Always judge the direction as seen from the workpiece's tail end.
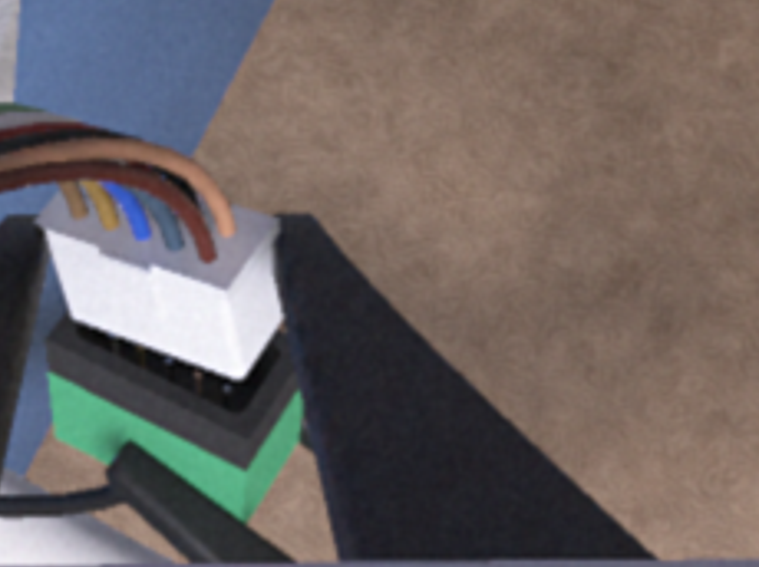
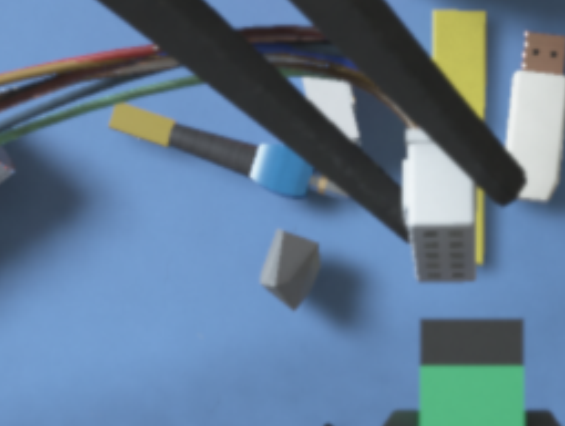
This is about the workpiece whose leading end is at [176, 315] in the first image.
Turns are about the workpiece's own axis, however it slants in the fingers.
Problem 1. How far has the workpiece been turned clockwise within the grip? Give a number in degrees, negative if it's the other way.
31.5
